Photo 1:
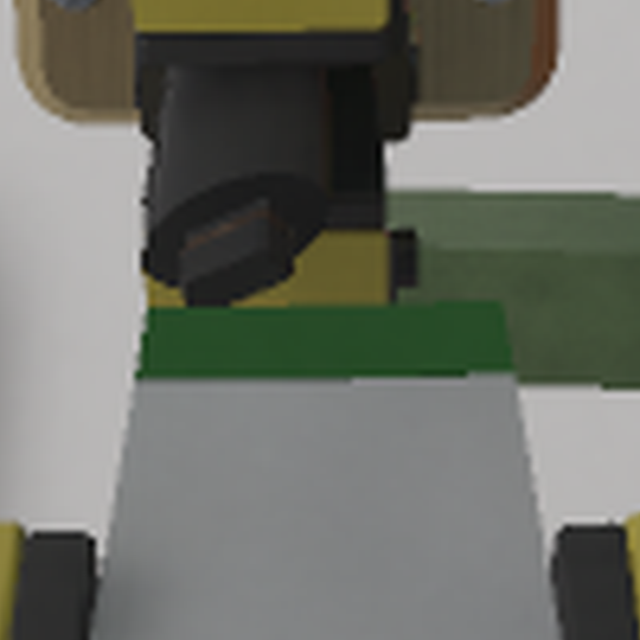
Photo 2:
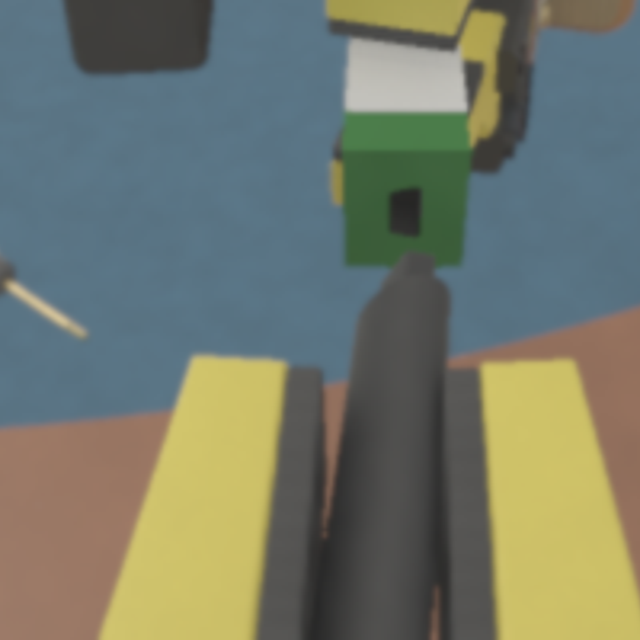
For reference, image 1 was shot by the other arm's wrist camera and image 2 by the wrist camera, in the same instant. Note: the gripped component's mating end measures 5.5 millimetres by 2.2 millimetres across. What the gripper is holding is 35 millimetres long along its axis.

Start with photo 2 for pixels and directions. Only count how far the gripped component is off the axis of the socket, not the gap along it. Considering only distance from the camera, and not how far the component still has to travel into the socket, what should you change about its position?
Move it farther from the camera

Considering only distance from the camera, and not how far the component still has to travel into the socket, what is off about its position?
It is too close to the camera

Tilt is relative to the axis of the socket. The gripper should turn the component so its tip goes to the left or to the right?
So the tip goes to the left.

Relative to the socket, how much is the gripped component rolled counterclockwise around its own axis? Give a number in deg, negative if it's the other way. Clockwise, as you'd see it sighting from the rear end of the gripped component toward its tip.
-27

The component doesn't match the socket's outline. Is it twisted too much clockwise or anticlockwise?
clockwise

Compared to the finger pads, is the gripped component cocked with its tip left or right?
Right
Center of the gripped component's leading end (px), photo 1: (231, 284)
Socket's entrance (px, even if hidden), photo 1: (325, 417)
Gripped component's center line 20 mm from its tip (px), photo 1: (245, 93)
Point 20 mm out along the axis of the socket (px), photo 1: (323, 206)
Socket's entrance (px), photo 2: (405, 212)
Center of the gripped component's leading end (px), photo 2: (406, 271)
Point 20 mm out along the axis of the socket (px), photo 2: (406, 390)
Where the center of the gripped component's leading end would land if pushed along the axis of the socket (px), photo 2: (405, 176)
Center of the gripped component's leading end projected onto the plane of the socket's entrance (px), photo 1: (219, 416)

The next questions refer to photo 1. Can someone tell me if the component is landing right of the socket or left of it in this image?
It's landing left of it.

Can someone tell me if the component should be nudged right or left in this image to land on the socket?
It should be nudged right.
